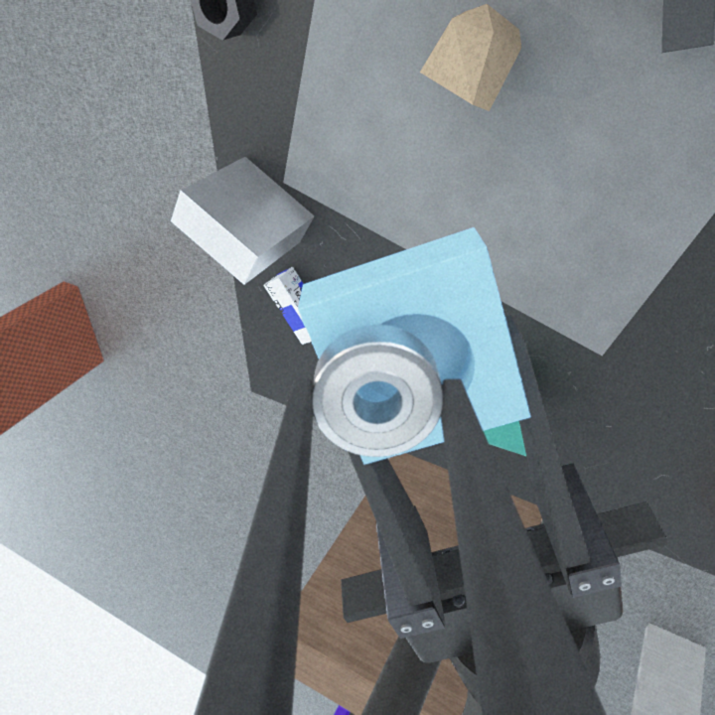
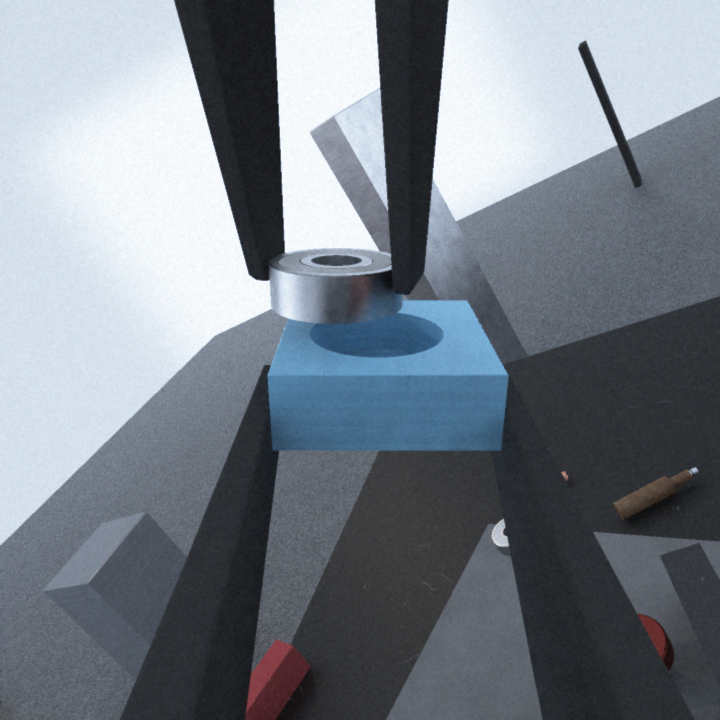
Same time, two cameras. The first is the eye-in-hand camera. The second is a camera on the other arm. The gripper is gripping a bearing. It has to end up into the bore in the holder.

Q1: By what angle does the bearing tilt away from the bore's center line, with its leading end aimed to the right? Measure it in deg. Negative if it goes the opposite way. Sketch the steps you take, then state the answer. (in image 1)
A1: Leading end at x=376, y=381
10 mm back along its center line: x=377, y=403
If it were straight, that would be at x=377, y=403
The difference has a component of 0.1 px to the right
At about 4.44 px/mm, that's 0.1 / 4.44 = 0.0 mm
Its tail end leans asin(0.0 / 10) = 0° that way
=> 0
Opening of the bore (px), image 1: x=413, y=369
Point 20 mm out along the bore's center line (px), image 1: x=421, y=413
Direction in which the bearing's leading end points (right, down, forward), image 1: [-0.01, -0.44, 0.90]
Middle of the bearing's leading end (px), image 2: x=336, y=303
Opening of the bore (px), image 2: x=376, y=332
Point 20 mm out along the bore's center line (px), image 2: x=377, y=244
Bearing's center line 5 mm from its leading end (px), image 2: x=336, y=282
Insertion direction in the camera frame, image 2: [0.00, 0.93, 0.38]
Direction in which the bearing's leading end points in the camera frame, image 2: [-0.01, 0.93, 0.36]
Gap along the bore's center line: 5.8 mm
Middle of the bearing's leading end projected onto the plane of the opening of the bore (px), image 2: x=337, y=327
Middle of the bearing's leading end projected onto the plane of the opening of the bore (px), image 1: x=375, y=370
